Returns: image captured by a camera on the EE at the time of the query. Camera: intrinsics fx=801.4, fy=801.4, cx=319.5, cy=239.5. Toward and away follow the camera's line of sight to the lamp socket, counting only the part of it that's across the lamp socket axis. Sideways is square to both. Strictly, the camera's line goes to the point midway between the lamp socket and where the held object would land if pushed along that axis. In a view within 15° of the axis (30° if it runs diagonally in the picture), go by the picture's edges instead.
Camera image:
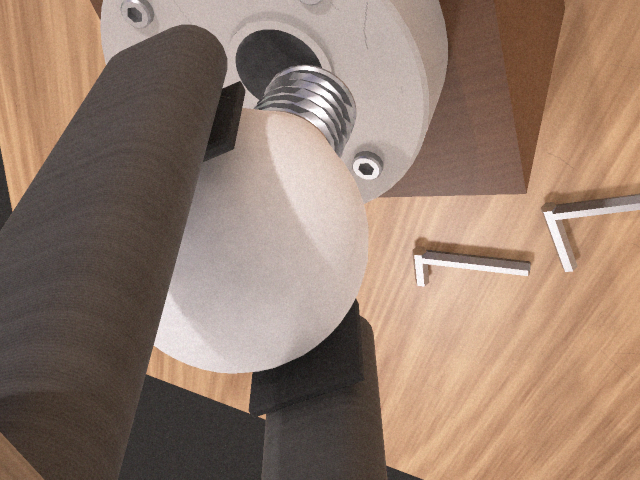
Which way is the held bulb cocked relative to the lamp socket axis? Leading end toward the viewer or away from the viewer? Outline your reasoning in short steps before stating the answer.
If it were straight, the held bulb would be seen about 41° from end-on
It's seen about 34° from end-on
Its tail end leans 41 - 34 = 7° toward the viewer, so its leading end points away from the viewer
So: away
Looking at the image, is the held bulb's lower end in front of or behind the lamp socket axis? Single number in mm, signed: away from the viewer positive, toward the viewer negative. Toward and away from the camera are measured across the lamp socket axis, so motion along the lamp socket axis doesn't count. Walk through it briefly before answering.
Leading end at x=312, y=106, lamp socket at x=279, y=71
Gap along the axis ≈ 16.0 mm
Pushed straight in, it lands at x=338, y=57
Its miss has a component of 42.6 px toward the viewer
Scale that way ≈ 4.12 px/mm
Offset = 42.6 / 4.12 = 10.3 mm
So: -10.3
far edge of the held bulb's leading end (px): x=293, y=136
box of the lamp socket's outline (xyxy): [235, 29, 323, 110]
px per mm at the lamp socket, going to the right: 5.1
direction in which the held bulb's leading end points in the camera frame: [0.26, -0.61, 0.75]
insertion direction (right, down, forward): [0.31, -0.69, 0.66]
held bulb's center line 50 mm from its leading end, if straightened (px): x=196, y=320
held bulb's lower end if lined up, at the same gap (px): x=249, y=119
